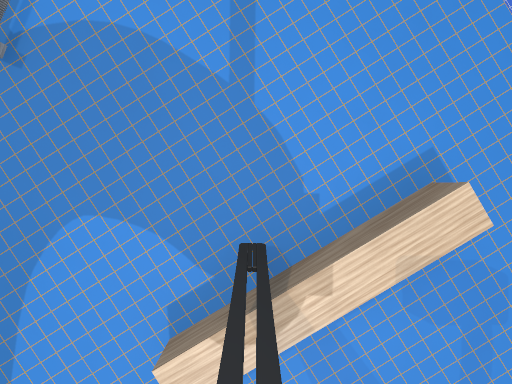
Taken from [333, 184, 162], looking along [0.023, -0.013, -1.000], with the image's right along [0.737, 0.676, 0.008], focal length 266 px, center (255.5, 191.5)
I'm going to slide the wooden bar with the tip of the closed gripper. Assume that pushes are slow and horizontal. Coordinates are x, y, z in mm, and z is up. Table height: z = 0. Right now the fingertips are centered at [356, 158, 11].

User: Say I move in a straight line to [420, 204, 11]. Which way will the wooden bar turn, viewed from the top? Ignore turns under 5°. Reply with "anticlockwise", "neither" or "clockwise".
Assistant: clockwise
